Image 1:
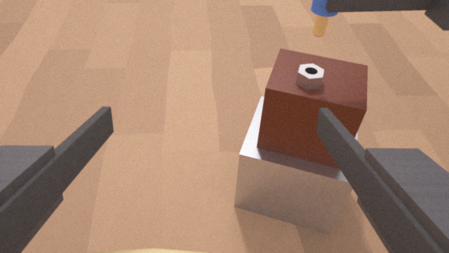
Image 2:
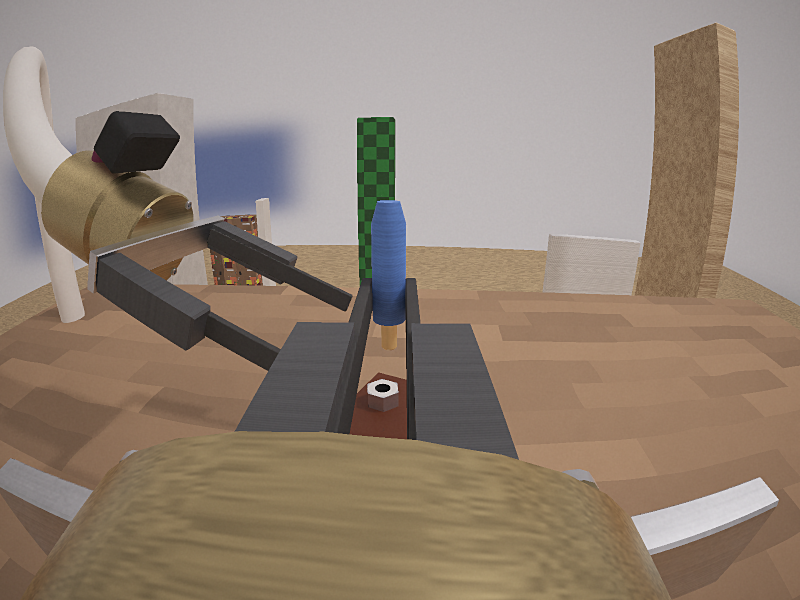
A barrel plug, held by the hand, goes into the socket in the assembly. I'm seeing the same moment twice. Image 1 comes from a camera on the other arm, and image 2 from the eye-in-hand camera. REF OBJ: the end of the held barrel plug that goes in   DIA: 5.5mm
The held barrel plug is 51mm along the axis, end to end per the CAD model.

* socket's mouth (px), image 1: (311, 70)
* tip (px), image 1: (318, 34)
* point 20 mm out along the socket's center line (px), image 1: (321, 31)
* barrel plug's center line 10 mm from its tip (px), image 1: (323, 12)
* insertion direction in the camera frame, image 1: [-0.04, 0.72, 0.70]
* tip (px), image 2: (389, 348)
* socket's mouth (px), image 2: (382, 388)
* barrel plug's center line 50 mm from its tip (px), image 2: (388, 203)
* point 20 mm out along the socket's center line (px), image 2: (381, 340)
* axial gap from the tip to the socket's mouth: 17.0 mm
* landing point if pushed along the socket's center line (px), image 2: (389, 388)
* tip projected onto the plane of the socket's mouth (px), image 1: (309, 67)
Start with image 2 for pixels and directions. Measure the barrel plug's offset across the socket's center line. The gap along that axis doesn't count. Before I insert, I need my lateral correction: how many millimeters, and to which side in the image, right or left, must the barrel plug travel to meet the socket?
2.6 mm, left
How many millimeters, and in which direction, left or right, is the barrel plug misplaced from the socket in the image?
2.6 mm, right
